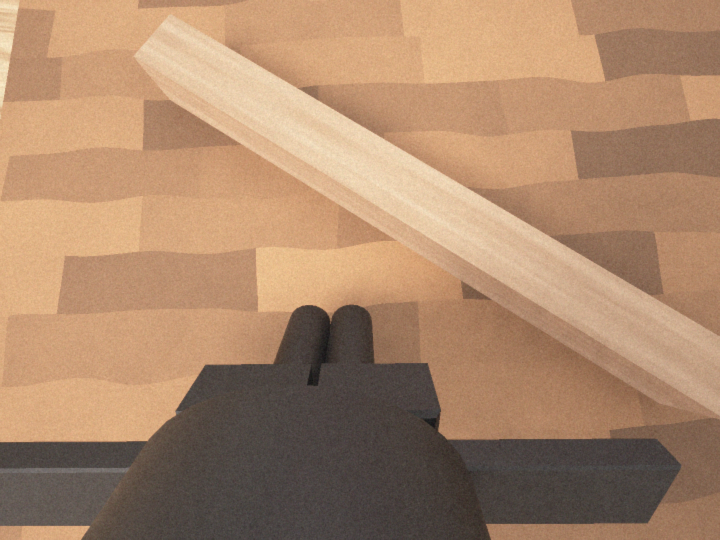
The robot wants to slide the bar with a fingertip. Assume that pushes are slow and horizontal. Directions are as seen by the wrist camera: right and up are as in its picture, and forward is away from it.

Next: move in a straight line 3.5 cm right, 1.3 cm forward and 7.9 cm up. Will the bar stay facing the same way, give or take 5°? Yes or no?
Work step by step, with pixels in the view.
The push goes from (331, 328) to (429, 110).
In the view, it goes mostly up.
The center of mass is at (412, 206).
The push's line passes left of the center of mass.
Pushing up, left of the center of mass, turns it clockwise.
Answer: No
